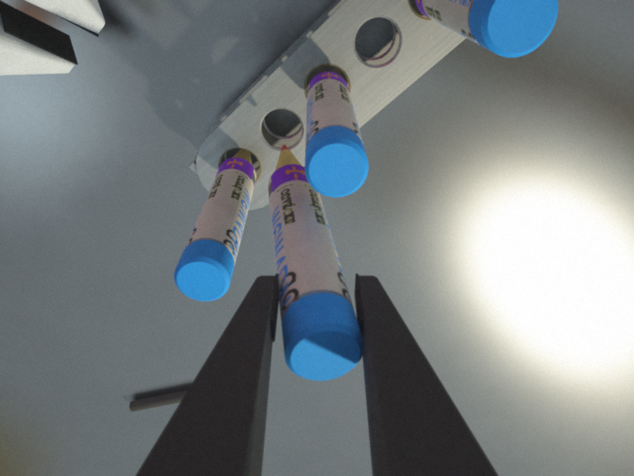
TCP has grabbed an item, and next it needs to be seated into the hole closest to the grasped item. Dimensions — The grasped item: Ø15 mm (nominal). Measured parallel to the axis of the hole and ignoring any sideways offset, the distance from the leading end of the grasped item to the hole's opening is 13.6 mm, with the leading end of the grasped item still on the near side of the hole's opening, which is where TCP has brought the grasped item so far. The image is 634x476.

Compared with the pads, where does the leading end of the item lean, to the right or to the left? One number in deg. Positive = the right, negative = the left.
-8
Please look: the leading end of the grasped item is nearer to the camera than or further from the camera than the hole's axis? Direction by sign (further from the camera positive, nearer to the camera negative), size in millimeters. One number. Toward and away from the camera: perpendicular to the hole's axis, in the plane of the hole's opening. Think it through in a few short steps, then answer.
Leading end at [284, 146], hole at [281, 129]
Gap along the axis ≈ 13.6 mm
Pushed straight in, it lands at [286, 134]
Its miss has a component of 3.6 px further from the camera
Scale that way ≈ 2.46 px/mm
Offset = 3.6 / 2.46 = 1.5 mm
So: 1.5
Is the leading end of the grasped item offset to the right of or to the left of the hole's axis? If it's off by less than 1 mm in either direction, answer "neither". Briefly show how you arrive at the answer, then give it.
Leading end at [284, 146], hole at [281, 129]
Gap along the axis ≈ 13.6 mm
Pushed straight in, it lands at [286, 134]
Its miss has a component of 5.1 px to the right
Scale that way ≈ 2.56 px/mm
Offset = 5.1 / 2.56 = 2.0 mm
So: Right
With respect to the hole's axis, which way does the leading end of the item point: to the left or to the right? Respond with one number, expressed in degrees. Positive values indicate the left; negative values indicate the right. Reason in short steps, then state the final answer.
Leading end at [284, 146]
50 mm back along its center line: [297, 213]
If it were straight, that would be at [275, 210]
The difference has a component of 22.7 px to the right
At about 3.61 px/mm, that's 22.7 / 3.61 = 6.3 mm
Its rear end leans asin(6.3 / 50) = 7° that way, so its leading end points to the left
So: 7
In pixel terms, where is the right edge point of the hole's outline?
[301, 133]
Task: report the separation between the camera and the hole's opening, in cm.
18.7 cm
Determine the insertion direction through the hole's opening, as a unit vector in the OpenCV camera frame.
[-0.01, -0.52, 0.85]
